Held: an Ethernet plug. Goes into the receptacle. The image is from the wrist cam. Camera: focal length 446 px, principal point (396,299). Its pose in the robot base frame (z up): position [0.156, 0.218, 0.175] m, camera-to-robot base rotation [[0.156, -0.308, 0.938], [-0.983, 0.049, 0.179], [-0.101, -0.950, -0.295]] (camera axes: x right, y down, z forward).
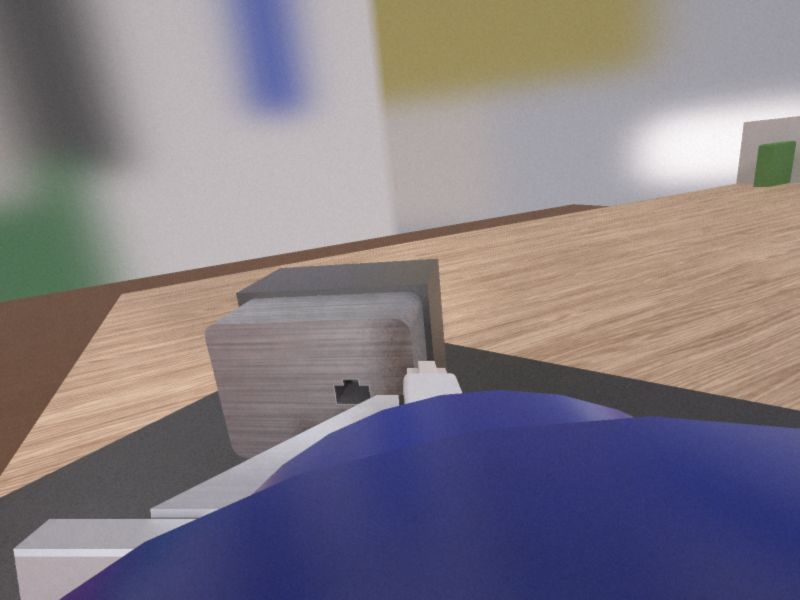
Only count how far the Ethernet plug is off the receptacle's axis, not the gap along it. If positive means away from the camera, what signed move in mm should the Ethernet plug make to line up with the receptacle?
+17.6 mm

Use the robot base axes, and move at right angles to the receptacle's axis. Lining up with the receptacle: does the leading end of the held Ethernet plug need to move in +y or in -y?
+y

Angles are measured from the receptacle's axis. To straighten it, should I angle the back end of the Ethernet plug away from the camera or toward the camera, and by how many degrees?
Away from the camera, 12.6 degrees

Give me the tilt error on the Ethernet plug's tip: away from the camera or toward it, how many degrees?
Away from the camera, 12.6°

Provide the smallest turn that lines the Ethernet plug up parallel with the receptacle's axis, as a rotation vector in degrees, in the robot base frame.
[0, -8, -11]

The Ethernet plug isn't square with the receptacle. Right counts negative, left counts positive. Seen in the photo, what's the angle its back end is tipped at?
-6.5°

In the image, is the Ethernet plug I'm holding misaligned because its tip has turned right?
No

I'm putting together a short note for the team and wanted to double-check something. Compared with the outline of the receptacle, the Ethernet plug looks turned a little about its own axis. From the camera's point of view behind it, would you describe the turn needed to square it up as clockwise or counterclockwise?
Counterclockwise

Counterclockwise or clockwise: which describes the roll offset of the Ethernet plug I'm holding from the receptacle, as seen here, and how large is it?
Clockwise, 5.0°.

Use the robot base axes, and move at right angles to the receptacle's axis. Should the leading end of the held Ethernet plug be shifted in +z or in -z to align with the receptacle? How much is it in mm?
-z, 7.3 mm

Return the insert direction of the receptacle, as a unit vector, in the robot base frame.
[1.00, -0.03, 0.00]

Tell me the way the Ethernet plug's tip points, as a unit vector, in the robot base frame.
[0.97, 0.17, -0.15]

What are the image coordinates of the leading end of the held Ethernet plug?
(426,378)

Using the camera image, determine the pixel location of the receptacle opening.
(352,394)

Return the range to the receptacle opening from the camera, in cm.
15.1 cm

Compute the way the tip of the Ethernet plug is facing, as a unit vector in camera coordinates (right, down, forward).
[0.00, -0.15, 0.99]

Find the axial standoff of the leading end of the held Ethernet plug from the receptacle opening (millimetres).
2.6 mm

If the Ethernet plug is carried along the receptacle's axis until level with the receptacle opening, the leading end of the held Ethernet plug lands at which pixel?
(427,374)

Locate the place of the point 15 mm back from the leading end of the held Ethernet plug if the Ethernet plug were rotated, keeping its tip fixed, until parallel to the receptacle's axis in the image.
(419,403)

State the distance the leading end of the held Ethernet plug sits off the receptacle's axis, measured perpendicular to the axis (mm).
26.3 mm
